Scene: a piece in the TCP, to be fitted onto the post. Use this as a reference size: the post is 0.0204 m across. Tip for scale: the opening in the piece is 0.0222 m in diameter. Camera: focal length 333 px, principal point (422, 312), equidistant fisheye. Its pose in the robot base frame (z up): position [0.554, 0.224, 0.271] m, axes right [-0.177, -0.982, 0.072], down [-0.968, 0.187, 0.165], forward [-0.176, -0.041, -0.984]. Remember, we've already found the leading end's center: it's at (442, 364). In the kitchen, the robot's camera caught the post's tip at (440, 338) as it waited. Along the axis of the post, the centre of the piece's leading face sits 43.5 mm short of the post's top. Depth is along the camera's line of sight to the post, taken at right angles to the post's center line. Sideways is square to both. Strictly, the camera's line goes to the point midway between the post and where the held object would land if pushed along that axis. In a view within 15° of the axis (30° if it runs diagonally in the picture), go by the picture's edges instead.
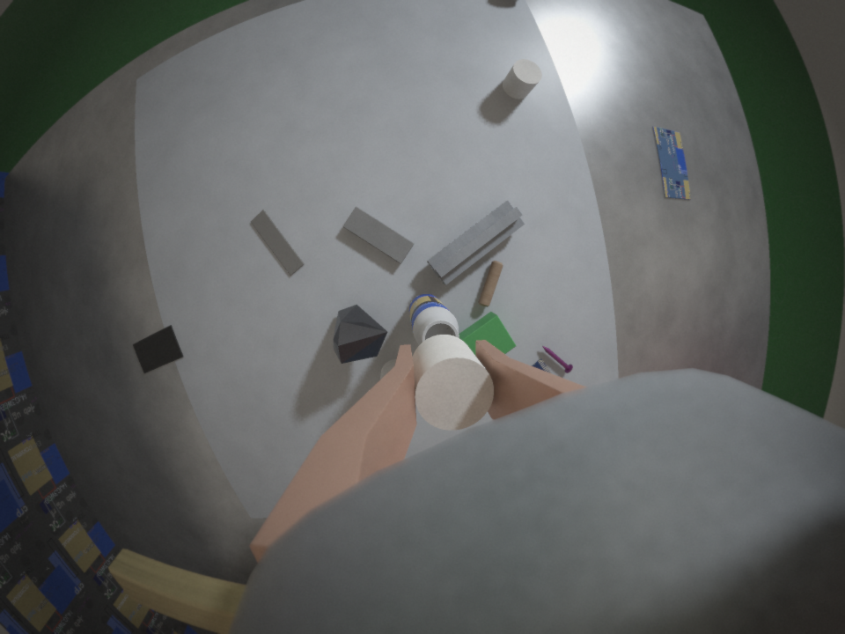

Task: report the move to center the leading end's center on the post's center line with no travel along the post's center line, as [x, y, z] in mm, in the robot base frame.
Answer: [-0.6, -4.6, 0.0]
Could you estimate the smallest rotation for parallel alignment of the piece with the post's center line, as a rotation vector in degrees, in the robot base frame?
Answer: [0, 0, 0]
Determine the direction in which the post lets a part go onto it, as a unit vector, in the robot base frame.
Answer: [0.00, 0.00, -1.00]
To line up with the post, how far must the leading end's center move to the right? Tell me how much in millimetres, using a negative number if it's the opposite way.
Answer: 4
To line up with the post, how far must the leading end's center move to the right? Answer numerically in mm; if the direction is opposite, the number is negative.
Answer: 4
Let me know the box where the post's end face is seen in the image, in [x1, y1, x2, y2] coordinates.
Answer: [422, 320, 458, 355]
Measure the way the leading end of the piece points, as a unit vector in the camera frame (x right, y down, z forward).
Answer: [-0.07, -0.17, 0.98]
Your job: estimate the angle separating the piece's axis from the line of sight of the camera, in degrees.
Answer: 20°
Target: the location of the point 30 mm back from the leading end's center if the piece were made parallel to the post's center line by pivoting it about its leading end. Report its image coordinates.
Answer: (454, 393)
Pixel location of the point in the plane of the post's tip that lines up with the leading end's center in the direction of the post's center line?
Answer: (431, 339)
